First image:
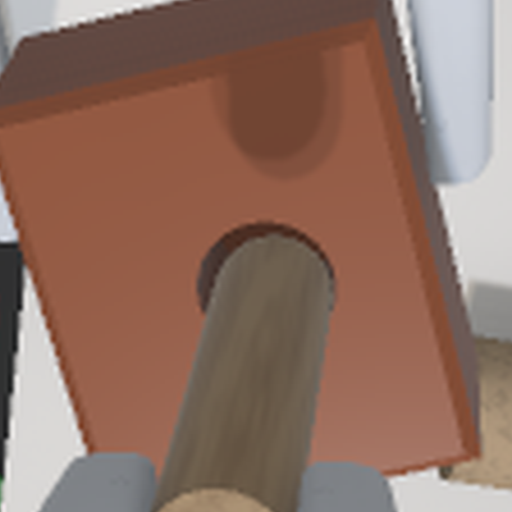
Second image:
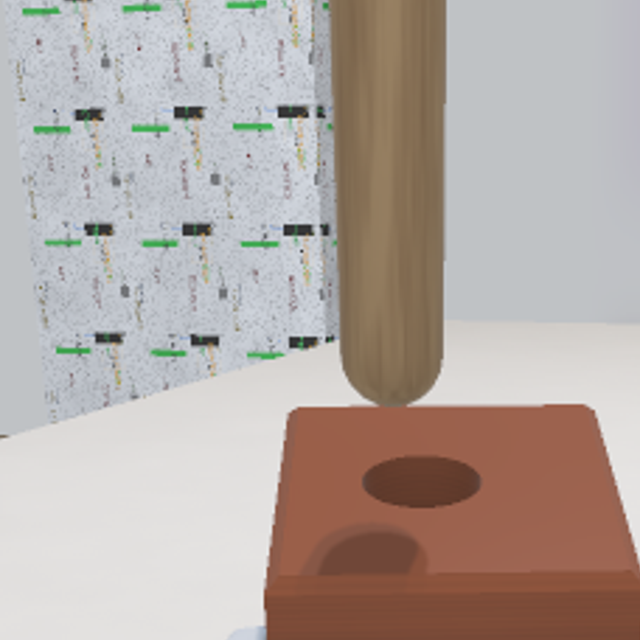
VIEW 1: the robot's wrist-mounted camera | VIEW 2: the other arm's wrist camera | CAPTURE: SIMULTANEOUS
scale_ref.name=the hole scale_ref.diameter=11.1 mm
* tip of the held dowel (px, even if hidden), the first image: [277, 276]
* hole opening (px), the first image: [266, 288]
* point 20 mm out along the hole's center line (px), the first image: [250, 387]
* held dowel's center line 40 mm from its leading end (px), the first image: [230, 496]
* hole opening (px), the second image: [421, 481]
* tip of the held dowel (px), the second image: [392, 401]
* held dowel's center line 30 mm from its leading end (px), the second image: [388, 28]
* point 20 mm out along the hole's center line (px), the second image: [419, 266]
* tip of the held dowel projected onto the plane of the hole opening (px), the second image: [394, 501]
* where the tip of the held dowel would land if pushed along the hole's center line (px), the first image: [284, 234]
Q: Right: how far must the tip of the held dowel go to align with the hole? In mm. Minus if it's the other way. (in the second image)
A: 2
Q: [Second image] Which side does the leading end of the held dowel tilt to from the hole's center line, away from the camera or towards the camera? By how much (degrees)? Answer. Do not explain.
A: away, 1.3°
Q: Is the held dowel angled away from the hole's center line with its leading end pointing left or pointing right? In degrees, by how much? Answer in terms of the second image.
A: left, 0.6°
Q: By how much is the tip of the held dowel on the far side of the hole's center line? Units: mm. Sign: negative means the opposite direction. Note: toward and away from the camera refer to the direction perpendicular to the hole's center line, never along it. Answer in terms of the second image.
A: -4
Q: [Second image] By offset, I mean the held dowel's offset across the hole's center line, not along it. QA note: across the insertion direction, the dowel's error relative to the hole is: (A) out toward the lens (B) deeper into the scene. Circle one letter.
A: A
